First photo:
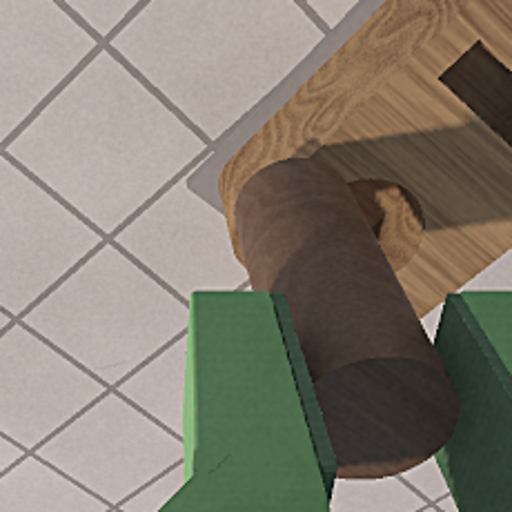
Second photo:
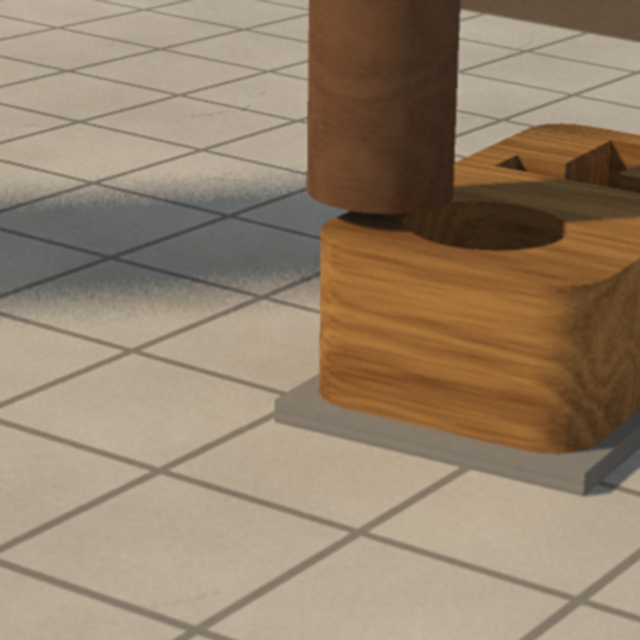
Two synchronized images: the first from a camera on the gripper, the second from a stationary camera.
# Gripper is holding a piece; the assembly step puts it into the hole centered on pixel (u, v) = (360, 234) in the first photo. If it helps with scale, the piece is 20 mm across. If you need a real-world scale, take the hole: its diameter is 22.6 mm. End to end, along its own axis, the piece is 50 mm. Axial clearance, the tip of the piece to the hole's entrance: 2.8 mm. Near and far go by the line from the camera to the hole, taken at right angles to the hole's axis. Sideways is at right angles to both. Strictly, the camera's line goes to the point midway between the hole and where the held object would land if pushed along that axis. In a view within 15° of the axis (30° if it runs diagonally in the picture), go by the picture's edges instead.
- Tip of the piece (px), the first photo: (292, 210)
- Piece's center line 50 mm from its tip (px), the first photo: (372, 419)
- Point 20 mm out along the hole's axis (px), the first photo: (393, 301)
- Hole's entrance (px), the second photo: (486, 225)
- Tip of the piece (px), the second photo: (380, 192)
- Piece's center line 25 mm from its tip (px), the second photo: (384, 10)
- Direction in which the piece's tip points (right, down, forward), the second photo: [-0.08, 0.92, 0.38]
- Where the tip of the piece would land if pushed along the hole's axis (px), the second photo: (380, 211)
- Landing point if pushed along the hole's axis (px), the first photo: (289, 202)
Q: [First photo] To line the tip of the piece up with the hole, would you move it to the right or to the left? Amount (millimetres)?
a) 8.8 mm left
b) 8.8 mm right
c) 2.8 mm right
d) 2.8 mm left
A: b
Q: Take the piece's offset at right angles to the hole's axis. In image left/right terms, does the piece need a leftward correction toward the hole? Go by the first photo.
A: No
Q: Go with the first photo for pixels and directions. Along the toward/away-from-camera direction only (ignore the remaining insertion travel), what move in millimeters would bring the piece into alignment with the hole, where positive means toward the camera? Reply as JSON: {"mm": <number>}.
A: {"mm": -12.2}
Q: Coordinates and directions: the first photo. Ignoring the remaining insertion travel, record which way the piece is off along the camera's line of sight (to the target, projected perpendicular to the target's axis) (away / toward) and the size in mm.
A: Toward, 12.2 mm
